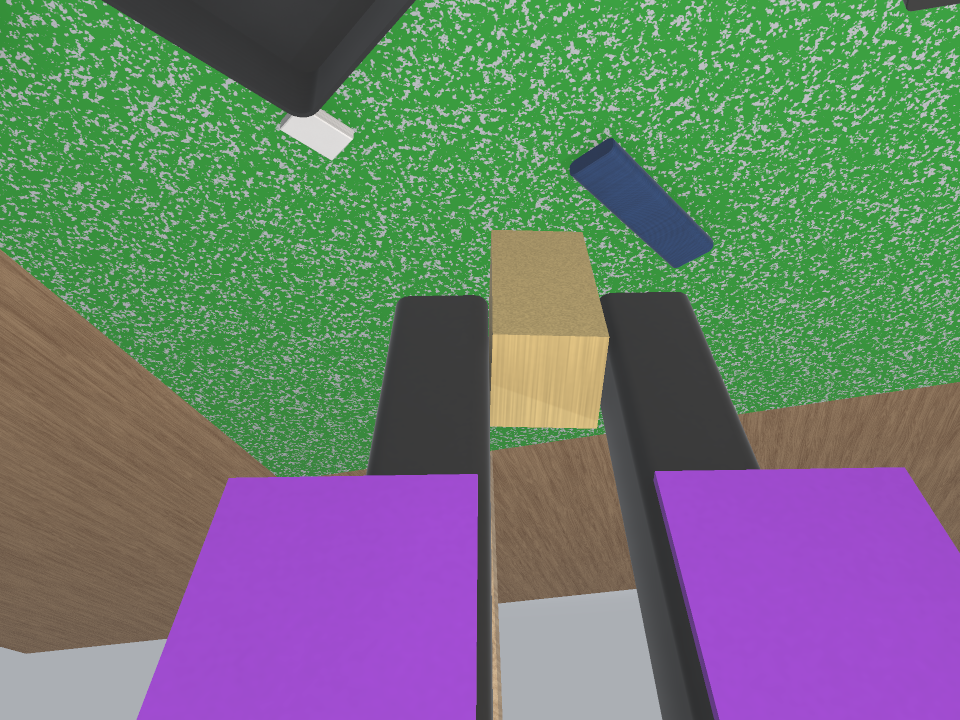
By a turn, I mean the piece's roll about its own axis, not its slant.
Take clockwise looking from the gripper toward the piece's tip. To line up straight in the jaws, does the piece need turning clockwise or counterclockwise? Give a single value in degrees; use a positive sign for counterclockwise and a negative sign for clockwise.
2
